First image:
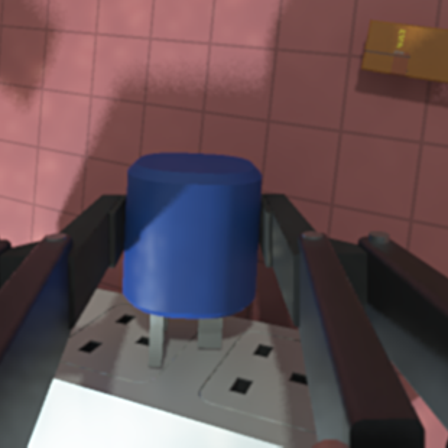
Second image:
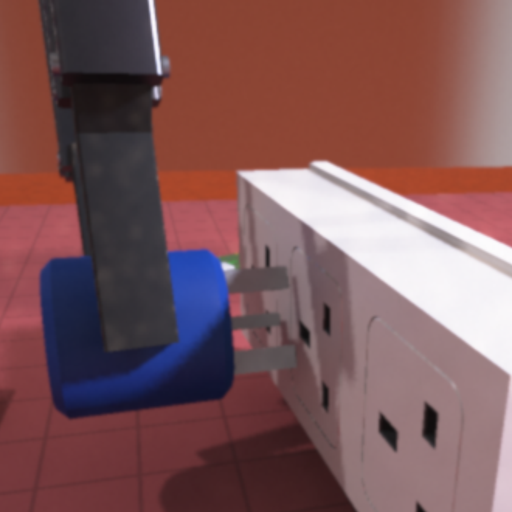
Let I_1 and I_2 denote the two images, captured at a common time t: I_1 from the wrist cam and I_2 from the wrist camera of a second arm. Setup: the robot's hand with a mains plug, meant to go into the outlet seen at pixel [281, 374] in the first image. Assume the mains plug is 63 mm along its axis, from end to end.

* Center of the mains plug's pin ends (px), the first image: (187, 344)
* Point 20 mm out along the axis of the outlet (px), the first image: (283, 311)
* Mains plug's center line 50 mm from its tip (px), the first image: (194, 199)
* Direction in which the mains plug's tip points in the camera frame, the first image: [-0.05, 1.00, 0.06]
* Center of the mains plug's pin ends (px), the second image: (283, 318)
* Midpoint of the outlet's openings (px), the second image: (260, 281)
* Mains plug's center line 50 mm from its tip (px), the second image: (102, 335)
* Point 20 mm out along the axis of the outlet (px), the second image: (200, 287)
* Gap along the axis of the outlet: 2.0 mm
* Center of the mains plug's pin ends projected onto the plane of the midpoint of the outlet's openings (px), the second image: (289, 317)
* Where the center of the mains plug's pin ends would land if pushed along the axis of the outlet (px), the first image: (187, 350)
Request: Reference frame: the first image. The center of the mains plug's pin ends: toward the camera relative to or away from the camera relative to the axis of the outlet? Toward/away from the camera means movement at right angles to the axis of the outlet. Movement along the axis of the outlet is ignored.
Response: Away
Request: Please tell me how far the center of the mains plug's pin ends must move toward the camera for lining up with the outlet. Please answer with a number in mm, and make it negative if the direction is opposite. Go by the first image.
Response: 11.9
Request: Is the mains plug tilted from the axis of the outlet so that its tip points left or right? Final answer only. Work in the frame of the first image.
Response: Left
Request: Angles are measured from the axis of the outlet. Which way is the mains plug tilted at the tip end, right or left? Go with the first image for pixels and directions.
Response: Left
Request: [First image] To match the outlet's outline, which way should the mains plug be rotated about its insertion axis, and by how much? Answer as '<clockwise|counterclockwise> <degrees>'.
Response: clockwise 23
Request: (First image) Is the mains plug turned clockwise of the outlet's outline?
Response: No.
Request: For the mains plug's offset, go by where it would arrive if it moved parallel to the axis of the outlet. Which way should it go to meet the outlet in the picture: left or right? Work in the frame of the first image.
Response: Right
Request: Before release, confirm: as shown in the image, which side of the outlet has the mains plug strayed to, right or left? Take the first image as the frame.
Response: Left
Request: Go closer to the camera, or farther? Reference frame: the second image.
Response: Farther.
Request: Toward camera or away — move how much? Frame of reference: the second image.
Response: 31.0 mm away from the camera.
